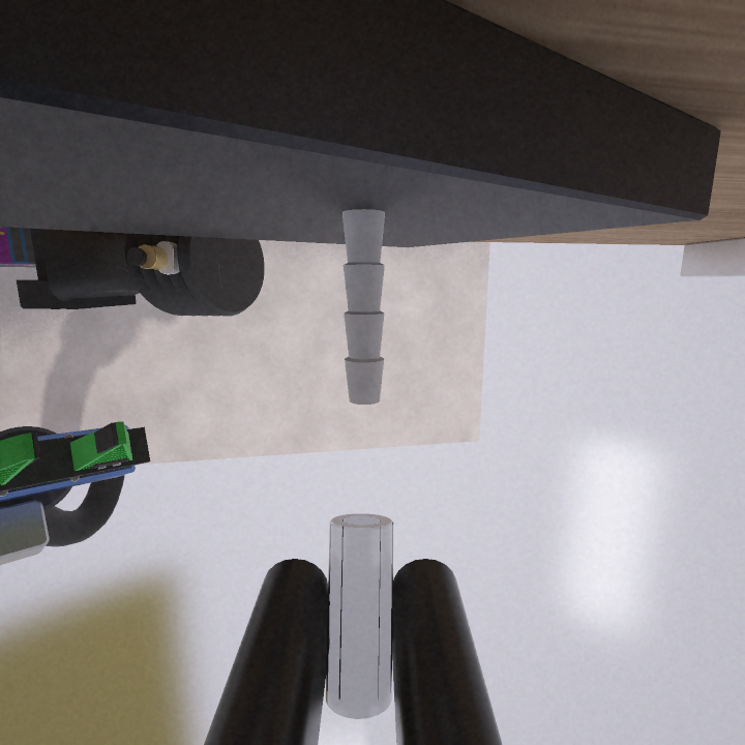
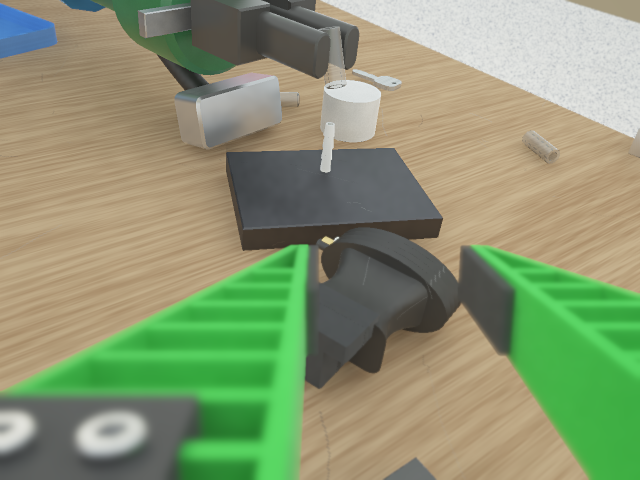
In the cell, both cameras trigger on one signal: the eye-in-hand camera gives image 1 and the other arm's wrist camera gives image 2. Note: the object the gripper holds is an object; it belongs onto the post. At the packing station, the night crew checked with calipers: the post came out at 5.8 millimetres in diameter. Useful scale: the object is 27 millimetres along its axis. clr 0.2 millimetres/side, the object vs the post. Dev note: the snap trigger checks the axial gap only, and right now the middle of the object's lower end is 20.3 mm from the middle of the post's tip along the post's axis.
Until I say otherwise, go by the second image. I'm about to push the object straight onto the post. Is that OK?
Not yet. Swing the object's back end 14° right and 10° closer to the camera, pivoting on its leading end. Move the object 1 mm left and 1 mm farther from the camera. Then slide it straight on.
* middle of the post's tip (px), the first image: [364, 400]
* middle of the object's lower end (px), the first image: [361, 520]
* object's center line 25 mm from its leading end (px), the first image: [358, 684]
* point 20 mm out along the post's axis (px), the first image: [365, 523]
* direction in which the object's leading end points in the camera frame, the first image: [0.02, -1.00, 0.09]
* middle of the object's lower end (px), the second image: [336, 86]
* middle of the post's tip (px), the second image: [330, 123]
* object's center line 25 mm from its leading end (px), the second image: [329, 32]
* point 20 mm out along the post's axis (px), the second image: [334, 86]
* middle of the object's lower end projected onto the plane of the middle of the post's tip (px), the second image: [331, 125]
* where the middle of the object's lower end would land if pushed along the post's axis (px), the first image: [361, 398]
